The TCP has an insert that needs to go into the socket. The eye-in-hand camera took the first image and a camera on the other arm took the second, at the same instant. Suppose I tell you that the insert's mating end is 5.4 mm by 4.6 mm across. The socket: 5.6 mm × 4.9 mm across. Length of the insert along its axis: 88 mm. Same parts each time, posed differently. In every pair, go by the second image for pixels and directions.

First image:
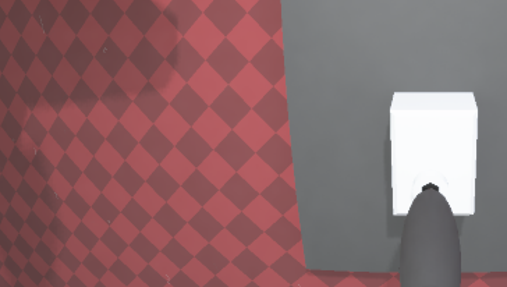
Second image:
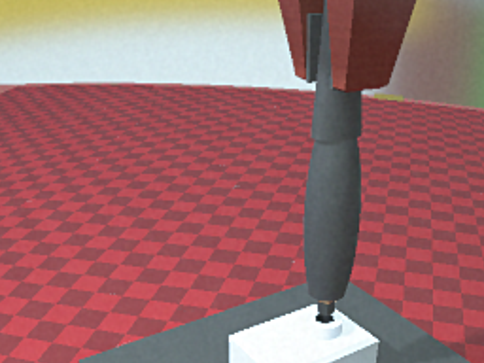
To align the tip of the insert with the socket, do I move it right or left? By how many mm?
0.1 mm left
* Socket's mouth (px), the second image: [324, 318]

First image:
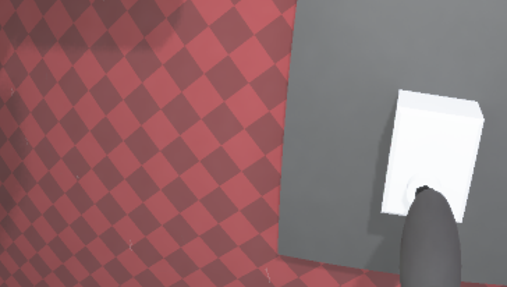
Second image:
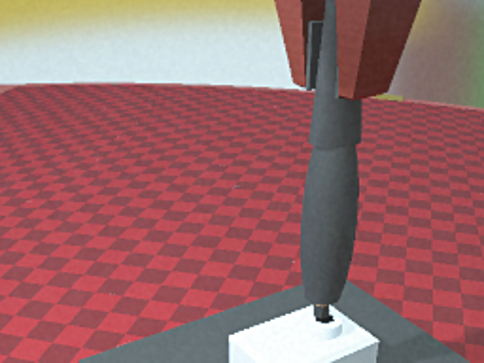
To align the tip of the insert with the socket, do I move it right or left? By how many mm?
1.2 mm right
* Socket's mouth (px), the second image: [324, 318]
